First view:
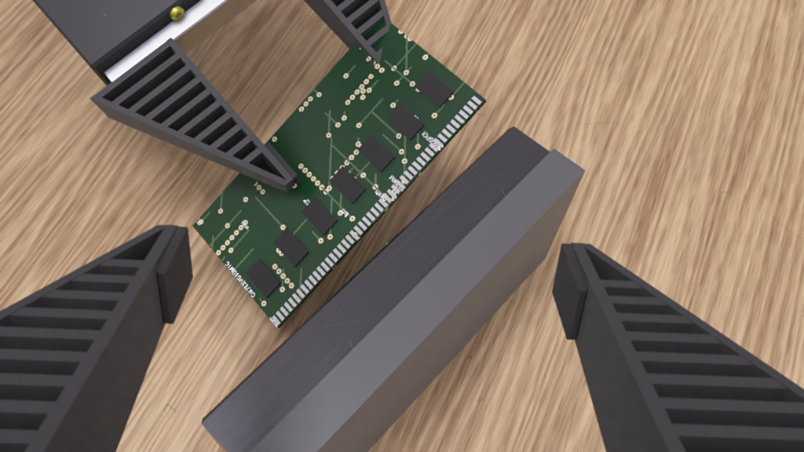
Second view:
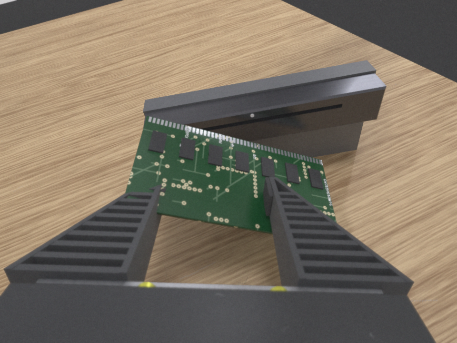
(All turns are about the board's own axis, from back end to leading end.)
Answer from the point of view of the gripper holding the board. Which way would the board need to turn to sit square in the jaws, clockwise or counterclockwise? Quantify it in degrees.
16° counterclockwise
